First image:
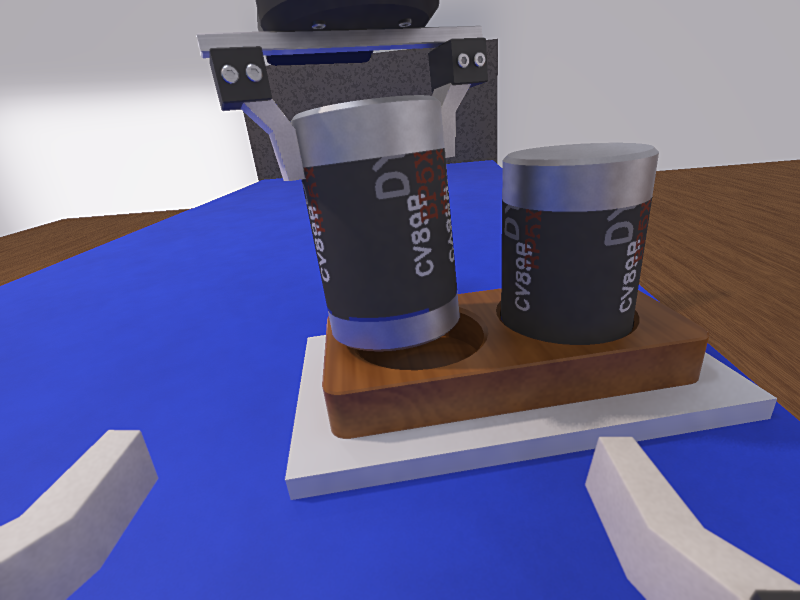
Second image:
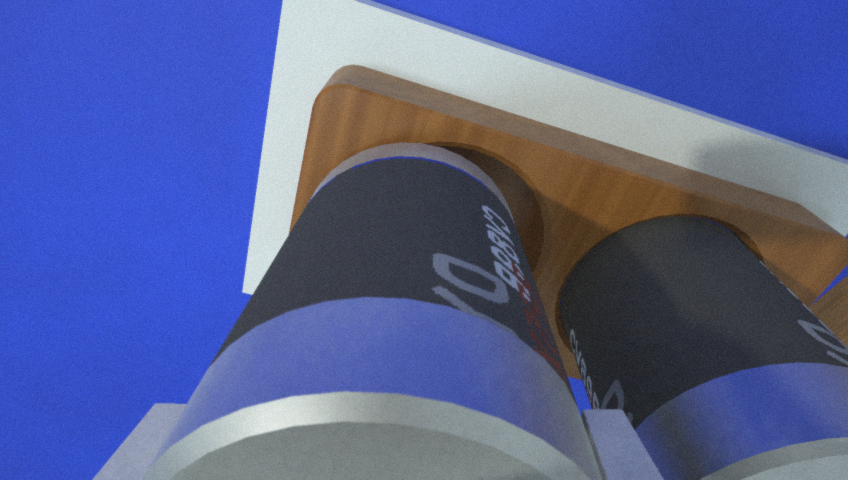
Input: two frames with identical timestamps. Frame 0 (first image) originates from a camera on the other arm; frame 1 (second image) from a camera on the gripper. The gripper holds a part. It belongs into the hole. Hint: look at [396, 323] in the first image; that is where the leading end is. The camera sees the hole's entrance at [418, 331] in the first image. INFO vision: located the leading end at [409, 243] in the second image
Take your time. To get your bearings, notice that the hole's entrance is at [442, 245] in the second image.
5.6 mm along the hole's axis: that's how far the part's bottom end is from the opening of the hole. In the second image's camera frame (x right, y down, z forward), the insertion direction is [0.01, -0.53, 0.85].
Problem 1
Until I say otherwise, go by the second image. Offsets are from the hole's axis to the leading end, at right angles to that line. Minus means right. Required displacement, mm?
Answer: -10.1 mm
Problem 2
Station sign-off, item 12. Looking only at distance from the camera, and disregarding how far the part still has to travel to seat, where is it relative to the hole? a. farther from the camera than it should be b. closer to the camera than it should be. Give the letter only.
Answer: b
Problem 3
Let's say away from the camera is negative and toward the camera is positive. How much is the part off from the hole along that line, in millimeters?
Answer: +3.9 mm
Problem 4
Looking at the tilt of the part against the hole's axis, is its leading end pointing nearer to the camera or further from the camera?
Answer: Further
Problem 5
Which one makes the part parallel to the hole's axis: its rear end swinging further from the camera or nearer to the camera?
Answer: Further
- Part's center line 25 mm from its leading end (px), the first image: [389, 275]
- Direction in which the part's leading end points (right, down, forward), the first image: [0.13, 0.93, 0.33]
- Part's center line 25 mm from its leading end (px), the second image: [404, 287]
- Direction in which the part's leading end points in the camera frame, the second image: [0.02, -0.45, 0.89]
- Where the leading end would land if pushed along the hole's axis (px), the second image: [409, 234]
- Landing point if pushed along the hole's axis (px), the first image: [397, 333]
